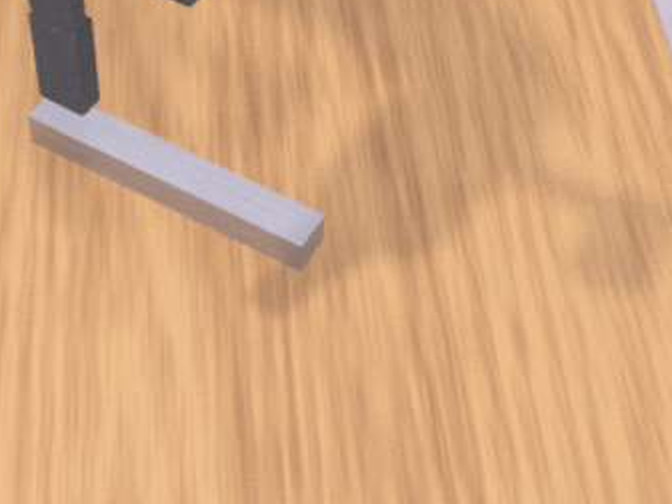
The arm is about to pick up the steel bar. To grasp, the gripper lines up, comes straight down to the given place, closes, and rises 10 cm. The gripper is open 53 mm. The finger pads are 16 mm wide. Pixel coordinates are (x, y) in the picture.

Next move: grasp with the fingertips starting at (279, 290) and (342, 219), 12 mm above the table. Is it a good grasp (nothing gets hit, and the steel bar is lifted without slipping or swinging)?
No.
